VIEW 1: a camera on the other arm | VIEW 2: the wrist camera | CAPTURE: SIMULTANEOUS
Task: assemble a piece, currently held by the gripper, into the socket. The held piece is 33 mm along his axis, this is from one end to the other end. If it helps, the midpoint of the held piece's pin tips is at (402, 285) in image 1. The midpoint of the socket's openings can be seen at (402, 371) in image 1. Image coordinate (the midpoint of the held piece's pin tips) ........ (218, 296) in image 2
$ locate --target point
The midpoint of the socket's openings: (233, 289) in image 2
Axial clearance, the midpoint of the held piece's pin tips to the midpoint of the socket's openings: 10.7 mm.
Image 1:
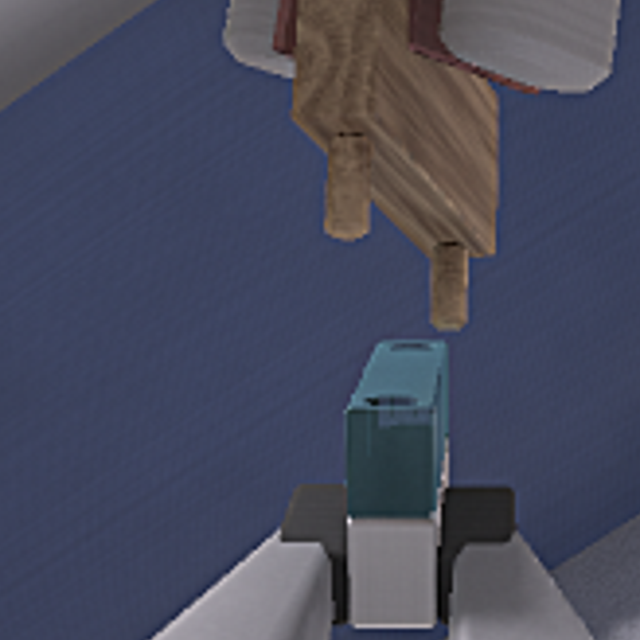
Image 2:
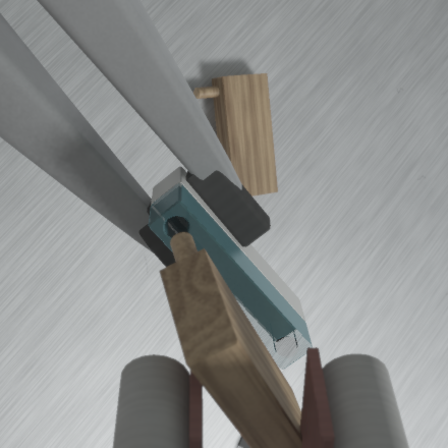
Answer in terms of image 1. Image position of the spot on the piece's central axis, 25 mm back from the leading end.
(409, 82)

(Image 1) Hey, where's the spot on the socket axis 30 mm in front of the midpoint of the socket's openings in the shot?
(401, 115)

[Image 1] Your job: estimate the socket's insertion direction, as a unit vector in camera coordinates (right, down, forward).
[0.00, 0.99, 0.15]

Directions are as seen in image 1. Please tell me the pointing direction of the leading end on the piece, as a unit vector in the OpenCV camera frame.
[-0.02, 0.97, -0.23]

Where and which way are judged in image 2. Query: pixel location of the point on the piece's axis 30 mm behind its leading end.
(260, 413)

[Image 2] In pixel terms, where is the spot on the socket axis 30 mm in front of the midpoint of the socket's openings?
(241, 363)

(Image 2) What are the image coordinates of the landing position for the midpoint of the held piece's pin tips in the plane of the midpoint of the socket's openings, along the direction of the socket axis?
(216, 273)

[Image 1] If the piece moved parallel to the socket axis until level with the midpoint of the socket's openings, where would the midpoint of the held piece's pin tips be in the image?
(403, 378)

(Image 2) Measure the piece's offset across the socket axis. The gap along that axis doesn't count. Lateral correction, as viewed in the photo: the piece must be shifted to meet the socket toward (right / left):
Right

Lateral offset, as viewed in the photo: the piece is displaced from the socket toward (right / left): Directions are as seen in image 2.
Left

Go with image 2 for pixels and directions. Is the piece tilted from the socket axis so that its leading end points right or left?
Left

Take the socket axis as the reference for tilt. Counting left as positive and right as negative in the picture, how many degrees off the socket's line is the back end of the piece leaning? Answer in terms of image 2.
-11°

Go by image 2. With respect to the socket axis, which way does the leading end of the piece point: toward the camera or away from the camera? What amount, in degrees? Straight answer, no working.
Toward, 19 deg

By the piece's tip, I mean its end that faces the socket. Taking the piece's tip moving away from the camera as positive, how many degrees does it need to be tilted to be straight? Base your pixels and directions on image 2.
19°

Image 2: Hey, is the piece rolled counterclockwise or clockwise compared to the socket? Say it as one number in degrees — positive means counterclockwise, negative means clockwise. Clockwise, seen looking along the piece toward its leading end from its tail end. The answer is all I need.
-14

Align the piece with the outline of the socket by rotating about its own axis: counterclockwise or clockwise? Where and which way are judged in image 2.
Counterclockwise

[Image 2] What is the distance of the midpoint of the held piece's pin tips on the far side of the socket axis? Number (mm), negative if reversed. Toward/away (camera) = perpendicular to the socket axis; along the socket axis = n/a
-4.2

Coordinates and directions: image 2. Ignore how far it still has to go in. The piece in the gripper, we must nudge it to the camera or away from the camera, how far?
Away from the camera, 4.2 mm.

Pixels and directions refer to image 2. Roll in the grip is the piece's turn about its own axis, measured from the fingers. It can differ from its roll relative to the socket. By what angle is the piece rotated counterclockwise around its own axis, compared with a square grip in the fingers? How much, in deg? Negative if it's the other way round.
+23

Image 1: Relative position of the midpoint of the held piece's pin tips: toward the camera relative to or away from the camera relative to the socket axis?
Toward

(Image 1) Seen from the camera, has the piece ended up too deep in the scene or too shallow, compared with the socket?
Too shallow
